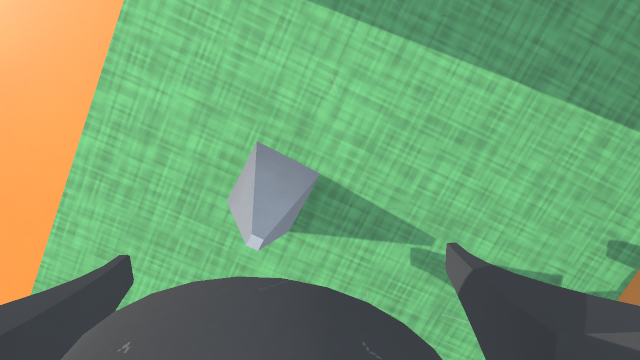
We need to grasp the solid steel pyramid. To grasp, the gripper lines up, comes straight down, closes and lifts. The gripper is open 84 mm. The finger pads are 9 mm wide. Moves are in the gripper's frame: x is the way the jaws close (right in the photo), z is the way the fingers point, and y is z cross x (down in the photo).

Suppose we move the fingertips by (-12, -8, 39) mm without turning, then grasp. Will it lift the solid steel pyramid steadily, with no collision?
No.

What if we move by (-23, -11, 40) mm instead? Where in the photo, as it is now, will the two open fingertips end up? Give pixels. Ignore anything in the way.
(109, 188) and (349, 179)

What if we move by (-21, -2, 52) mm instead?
(131, 201) and (353, 192)
